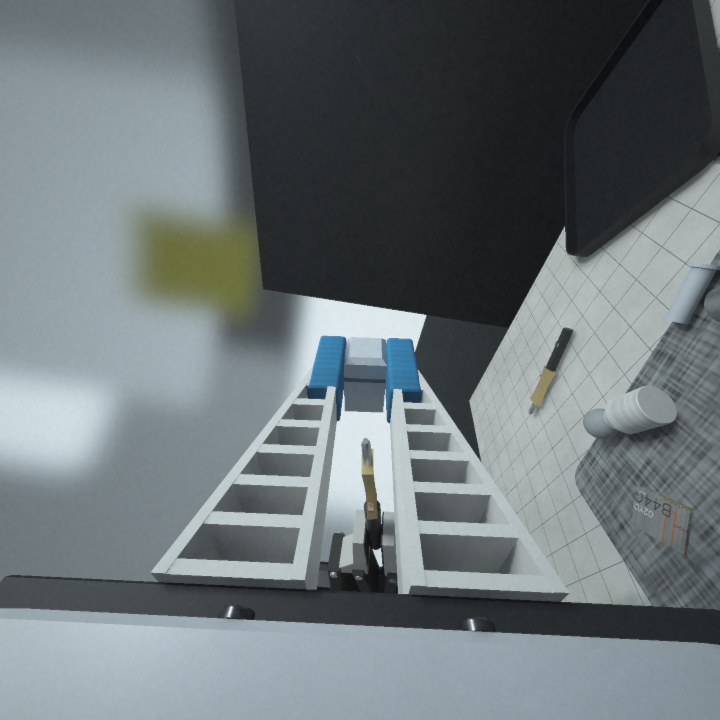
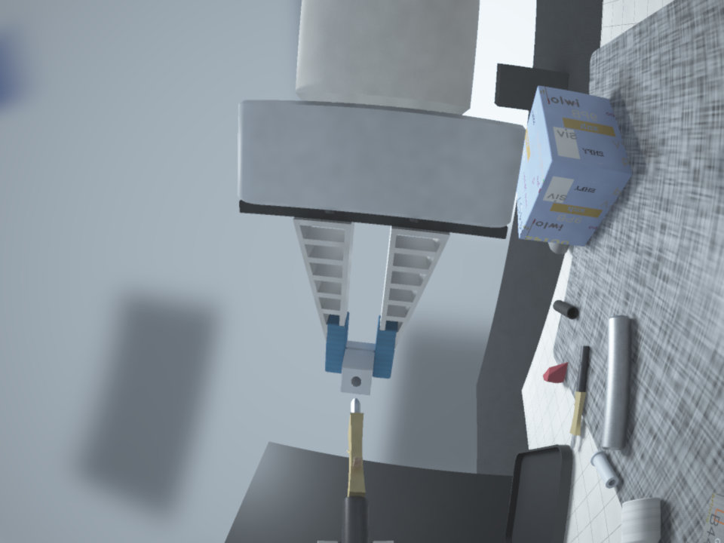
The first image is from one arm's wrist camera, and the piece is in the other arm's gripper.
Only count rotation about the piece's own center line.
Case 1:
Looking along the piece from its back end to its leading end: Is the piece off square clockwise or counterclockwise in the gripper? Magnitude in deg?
Clockwise, 5°

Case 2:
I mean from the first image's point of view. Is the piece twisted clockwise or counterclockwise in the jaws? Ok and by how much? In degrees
Counterclockwise, 5°
